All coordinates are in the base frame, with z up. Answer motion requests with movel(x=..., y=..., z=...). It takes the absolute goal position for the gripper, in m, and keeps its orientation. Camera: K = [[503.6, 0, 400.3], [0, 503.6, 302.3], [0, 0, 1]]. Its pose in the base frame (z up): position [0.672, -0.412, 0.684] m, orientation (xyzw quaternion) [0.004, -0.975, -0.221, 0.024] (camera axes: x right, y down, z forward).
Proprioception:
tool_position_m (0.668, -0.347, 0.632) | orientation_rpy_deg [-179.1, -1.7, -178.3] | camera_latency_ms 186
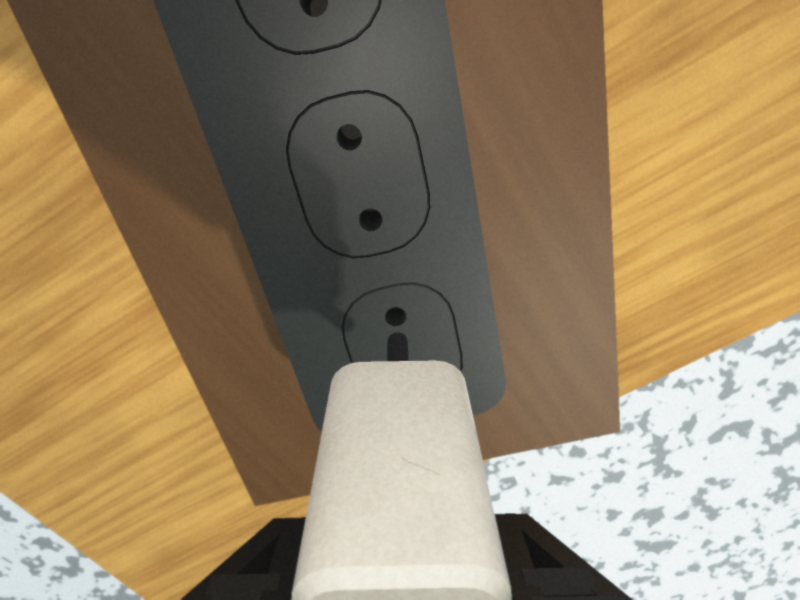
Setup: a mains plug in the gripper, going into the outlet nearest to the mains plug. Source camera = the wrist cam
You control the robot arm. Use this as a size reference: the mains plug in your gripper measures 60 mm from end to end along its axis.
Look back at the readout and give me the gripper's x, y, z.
(0.668, -0.347, 0.632)
